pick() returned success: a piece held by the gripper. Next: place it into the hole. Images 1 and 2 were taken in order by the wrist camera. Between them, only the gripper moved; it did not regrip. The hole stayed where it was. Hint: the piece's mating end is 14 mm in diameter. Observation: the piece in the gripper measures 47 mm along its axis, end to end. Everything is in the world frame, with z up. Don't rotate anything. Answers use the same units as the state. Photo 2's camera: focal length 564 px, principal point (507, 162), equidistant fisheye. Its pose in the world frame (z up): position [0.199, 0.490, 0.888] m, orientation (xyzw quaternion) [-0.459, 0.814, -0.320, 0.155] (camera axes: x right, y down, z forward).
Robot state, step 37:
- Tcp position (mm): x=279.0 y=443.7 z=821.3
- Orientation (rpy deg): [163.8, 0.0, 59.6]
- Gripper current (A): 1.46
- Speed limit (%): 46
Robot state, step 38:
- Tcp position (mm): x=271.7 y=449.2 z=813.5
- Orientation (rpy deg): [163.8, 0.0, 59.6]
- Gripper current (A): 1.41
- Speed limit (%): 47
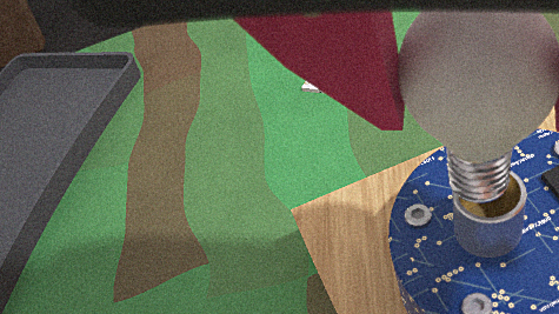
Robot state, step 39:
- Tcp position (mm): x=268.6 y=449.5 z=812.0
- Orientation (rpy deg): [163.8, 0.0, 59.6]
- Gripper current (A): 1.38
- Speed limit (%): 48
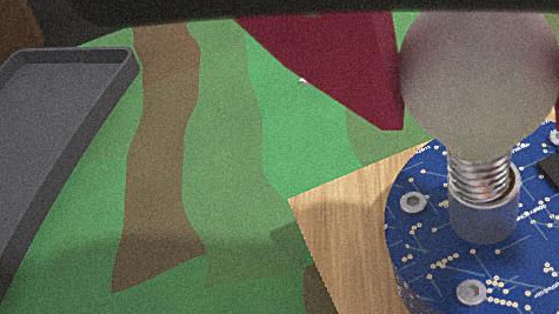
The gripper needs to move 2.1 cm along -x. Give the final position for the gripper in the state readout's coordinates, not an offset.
x=247.6 y=449.5 z=812.0
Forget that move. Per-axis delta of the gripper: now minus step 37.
x=-10.4 y=5.8 z=-9.3
